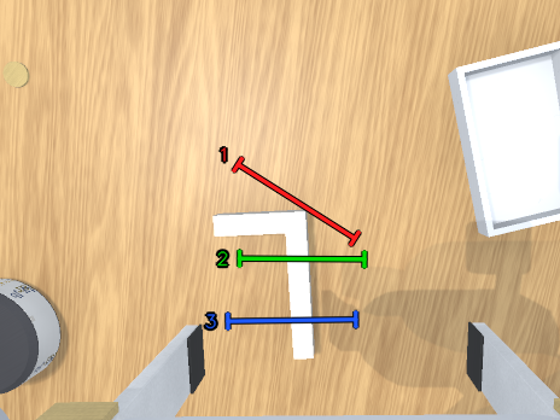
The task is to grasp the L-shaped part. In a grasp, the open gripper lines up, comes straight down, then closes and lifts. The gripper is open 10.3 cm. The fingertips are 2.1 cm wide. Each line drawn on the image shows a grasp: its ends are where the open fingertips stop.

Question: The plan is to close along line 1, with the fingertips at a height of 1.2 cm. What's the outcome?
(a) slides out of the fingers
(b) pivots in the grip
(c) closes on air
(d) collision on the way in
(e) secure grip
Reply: a
